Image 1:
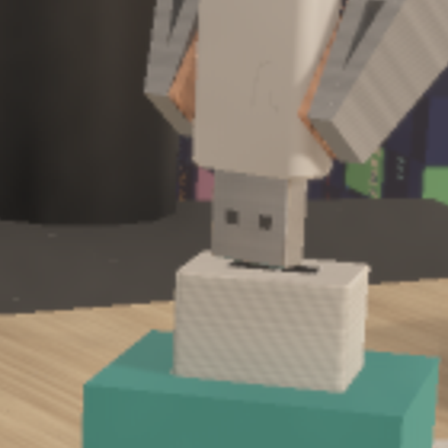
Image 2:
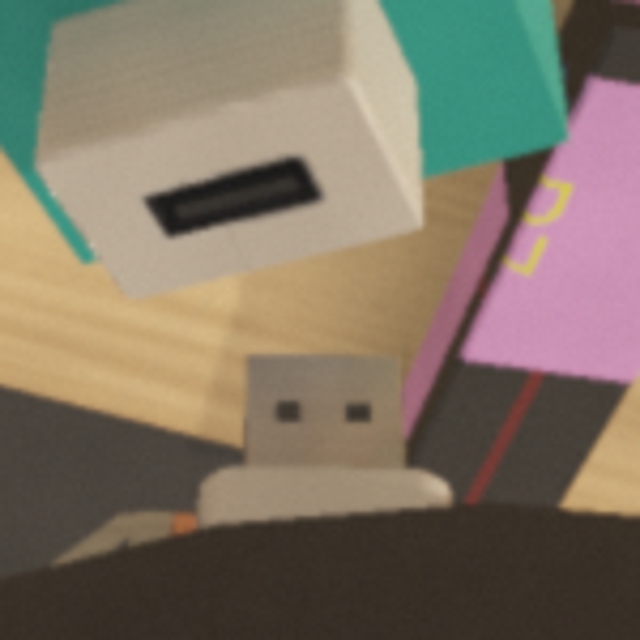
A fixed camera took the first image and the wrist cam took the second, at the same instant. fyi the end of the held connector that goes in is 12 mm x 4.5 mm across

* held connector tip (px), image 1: [256, 260]
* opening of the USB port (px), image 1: [274, 267]
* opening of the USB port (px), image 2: [231, 197]
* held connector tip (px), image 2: [322, 370]
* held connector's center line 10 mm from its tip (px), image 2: [323, 476]
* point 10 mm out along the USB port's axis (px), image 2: [228, 302]
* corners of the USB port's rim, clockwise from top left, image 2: [139, 196], [299, 154], [323, 199], [167, 239]
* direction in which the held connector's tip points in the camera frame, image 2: [0.01, -0.75, 0.66]
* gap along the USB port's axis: 4.0 mm
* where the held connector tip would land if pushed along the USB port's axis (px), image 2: [321, 330]
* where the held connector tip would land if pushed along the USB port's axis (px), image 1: [254, 290]

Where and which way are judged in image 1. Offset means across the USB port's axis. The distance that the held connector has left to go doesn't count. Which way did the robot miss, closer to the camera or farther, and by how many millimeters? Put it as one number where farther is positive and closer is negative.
-16.7 mm

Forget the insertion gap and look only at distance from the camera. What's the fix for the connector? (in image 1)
Move it away from the camera.

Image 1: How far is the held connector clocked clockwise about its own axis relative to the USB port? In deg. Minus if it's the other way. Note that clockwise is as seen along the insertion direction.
22.2

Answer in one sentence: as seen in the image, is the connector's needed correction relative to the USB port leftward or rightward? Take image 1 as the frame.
Its needed correction is rightward.

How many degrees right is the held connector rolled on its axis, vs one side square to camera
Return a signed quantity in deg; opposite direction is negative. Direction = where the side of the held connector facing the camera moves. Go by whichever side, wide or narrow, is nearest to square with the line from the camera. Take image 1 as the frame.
-33.7

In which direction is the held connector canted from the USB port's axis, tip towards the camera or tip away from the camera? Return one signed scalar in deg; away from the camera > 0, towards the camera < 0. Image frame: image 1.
0.0
